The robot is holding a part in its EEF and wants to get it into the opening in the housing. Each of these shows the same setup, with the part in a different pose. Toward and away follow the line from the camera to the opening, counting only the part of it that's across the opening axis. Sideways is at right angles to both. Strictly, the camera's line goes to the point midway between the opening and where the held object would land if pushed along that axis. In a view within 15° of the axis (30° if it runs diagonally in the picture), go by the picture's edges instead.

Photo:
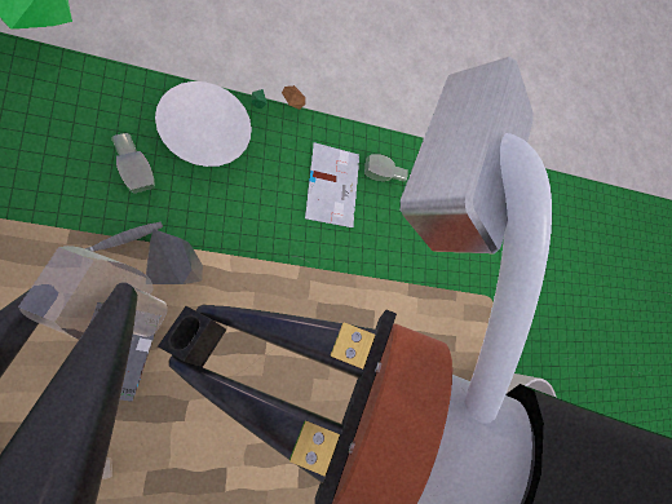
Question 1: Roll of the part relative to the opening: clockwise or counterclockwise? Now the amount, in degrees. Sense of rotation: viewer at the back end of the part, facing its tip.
6° counterclockwise

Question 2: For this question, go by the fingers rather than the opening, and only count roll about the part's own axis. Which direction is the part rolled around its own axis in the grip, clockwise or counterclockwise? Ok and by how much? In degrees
21° clockwise
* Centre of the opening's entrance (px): (184, 332)
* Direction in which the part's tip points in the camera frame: [0.01, 0.34, 0.94]

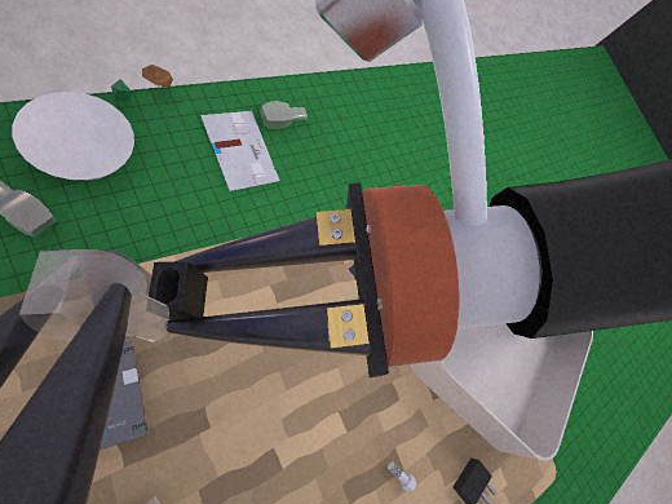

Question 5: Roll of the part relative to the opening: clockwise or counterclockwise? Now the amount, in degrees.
0°

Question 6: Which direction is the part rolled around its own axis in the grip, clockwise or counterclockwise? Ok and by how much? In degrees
0°
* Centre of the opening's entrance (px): (166, 285)
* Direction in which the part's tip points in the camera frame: [0.10, 0.38, 0.92]

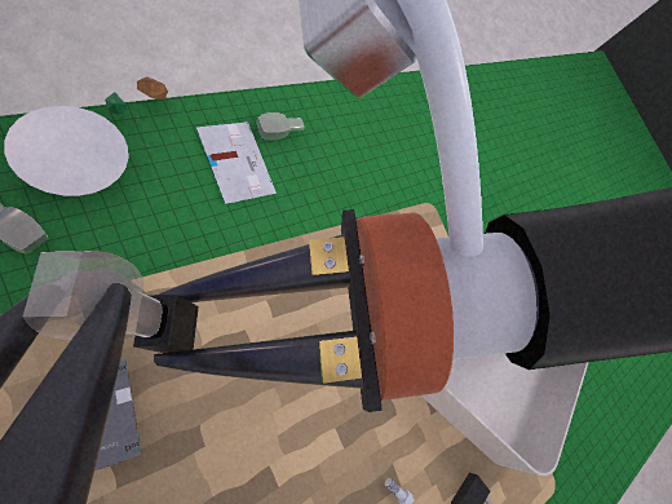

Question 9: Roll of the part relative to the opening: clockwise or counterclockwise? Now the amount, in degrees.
0°

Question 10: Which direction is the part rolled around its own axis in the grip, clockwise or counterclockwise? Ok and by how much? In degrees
0°
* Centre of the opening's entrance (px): (154, 319)
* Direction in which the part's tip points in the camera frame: [0.01, 0.34, 0.94]

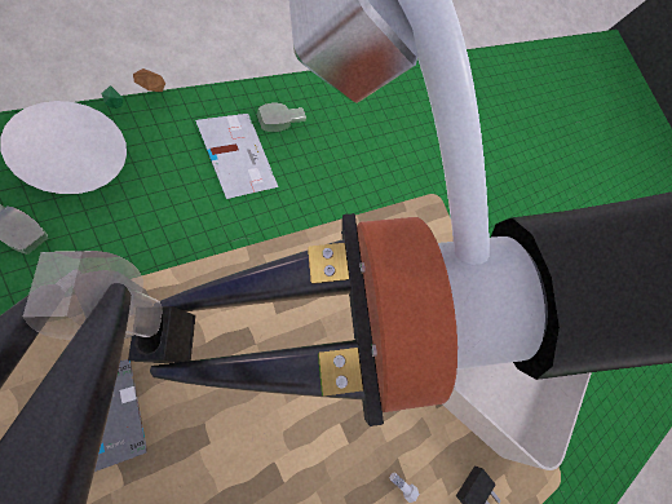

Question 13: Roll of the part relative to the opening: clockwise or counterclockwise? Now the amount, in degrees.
0°

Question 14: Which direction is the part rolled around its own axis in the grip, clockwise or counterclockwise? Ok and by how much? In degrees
0°
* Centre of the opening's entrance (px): (149, 333)
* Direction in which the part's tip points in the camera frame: [0.01, 0.34, 0.94]

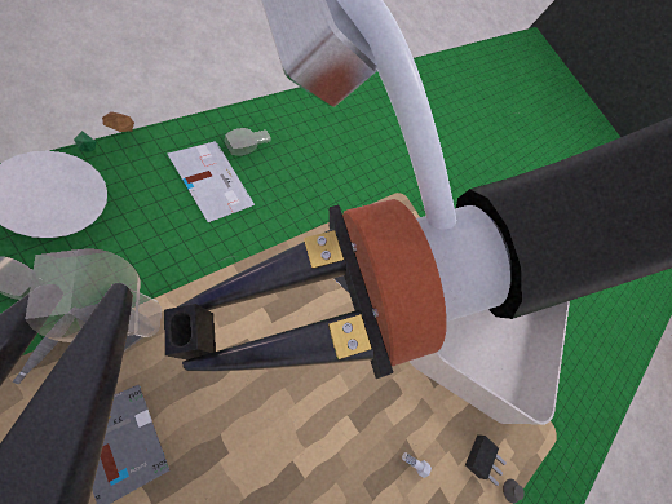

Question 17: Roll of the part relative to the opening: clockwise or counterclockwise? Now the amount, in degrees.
3° clockwise

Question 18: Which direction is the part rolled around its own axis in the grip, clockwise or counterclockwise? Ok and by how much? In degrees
7° counterclockwise
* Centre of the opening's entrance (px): (180, 328)
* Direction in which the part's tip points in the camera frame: [0.01, 0.34, 0.94]
